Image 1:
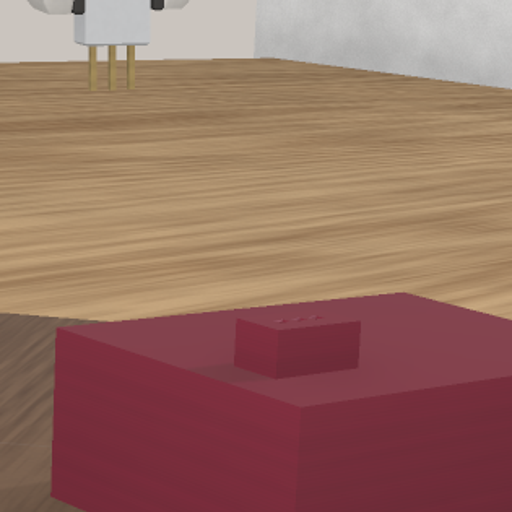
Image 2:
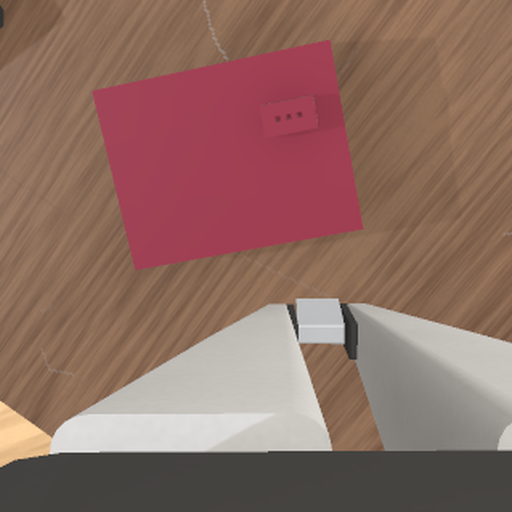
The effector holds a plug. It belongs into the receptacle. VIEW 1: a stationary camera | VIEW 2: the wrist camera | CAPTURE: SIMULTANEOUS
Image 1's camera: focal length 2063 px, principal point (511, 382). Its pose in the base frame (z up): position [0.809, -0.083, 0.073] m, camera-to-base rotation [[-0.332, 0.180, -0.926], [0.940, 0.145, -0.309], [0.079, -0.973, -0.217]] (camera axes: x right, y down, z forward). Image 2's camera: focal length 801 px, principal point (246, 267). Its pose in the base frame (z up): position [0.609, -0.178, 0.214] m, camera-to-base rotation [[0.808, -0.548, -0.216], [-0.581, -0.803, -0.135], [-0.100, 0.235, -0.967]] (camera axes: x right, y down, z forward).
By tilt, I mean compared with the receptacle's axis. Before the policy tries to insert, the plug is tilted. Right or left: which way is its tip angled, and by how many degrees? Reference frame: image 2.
Left, 3 degrees
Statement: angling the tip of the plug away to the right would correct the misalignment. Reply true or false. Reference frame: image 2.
true
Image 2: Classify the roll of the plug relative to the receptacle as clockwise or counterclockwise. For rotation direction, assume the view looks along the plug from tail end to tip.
Clockwise
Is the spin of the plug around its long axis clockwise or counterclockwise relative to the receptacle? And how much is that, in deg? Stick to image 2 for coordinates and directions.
Clockwise, 11°
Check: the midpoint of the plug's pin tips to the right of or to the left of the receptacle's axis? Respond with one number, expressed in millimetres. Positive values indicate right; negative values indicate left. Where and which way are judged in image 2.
7.5
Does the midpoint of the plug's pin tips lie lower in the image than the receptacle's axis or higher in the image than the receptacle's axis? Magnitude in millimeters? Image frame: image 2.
Lower, 37.1 mm
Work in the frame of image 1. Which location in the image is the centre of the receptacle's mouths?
(299, 319)
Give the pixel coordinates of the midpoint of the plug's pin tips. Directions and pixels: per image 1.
(111, 89)
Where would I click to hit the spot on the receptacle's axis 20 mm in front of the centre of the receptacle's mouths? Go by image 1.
(309, 145)
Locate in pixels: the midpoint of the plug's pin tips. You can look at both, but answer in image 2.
(316, 299)
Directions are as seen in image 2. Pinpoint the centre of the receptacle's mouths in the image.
(288, 117)
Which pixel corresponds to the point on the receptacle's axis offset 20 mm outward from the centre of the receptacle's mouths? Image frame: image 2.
(283, 122)
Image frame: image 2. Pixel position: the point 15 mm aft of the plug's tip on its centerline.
(318, 319)
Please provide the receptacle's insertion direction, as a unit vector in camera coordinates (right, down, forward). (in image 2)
[0.10, -0.23, 0.97]
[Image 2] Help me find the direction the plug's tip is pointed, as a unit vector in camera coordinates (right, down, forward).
[0.05, -0.22, 0.97]
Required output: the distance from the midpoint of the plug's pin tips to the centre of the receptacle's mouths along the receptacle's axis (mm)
22.1 mm
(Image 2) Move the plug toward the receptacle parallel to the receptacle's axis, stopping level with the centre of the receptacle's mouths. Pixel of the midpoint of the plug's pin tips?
(317, 274)
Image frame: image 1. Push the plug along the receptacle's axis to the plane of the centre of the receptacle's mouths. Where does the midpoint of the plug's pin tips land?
(105, 263)
